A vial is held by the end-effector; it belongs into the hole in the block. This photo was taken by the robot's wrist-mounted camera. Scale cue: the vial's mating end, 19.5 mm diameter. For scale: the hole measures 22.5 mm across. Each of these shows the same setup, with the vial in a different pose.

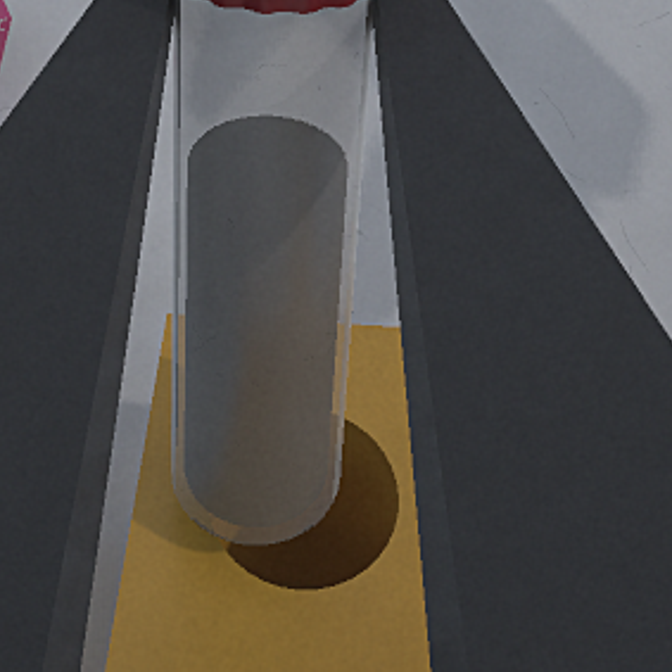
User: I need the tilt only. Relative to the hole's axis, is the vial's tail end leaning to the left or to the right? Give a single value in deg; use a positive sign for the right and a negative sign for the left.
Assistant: 0

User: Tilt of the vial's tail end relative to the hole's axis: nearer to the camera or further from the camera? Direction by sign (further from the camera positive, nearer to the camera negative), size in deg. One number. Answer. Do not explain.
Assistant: 5

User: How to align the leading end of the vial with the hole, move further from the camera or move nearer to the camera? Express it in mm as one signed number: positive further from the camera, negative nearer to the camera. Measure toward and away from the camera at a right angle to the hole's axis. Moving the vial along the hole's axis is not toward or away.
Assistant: 0.2

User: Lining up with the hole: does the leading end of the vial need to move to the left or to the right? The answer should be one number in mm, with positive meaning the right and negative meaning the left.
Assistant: 5.6
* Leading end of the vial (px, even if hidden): x=255, y=473
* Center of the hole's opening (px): x=303, y=492
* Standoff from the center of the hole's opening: 3.2 mm

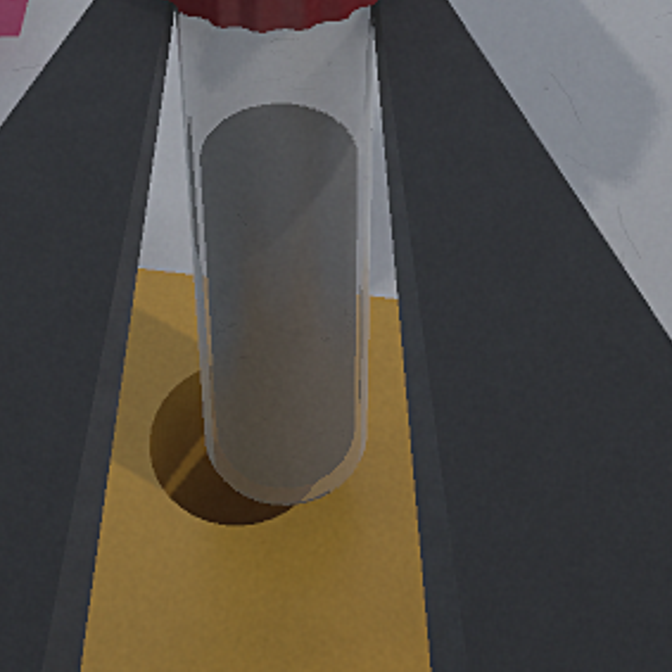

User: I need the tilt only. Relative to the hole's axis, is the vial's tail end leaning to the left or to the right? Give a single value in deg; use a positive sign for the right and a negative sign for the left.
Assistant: -3

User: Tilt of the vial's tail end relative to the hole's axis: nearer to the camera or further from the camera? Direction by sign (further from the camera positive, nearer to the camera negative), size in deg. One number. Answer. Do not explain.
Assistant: 1

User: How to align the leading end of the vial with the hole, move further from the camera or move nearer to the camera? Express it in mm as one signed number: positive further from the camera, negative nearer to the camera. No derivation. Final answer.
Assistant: 4.3

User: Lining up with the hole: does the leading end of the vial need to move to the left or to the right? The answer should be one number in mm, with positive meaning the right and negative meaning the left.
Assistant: -5.9
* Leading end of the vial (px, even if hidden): x=286, y=433
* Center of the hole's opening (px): x=238, y=438
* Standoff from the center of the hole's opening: 7.1 mm

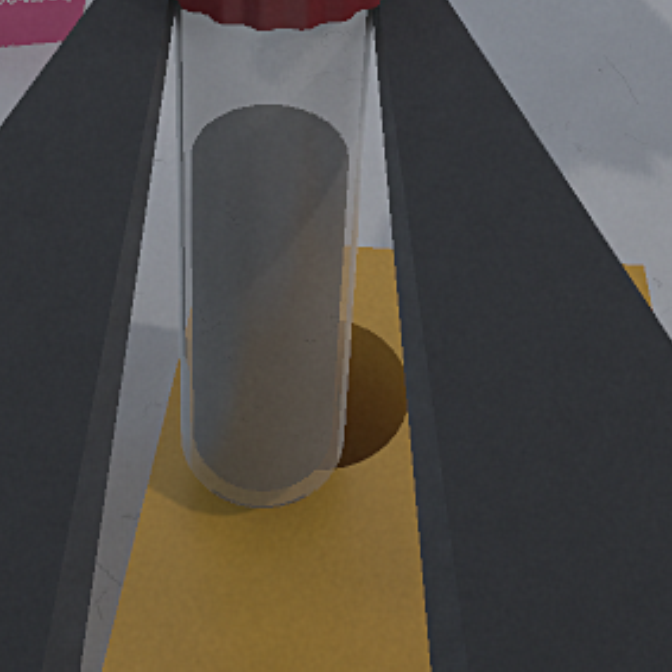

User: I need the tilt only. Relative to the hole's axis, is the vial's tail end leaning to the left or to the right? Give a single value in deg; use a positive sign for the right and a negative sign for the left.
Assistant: 4

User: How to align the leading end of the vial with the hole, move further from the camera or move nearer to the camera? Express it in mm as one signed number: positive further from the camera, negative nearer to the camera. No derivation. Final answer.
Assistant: 9.3

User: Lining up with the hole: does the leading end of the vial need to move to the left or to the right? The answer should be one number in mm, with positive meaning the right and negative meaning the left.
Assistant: 7.7
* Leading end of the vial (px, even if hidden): x=262, y=436
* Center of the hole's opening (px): x=321, y=389
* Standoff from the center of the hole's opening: 4.1 mm
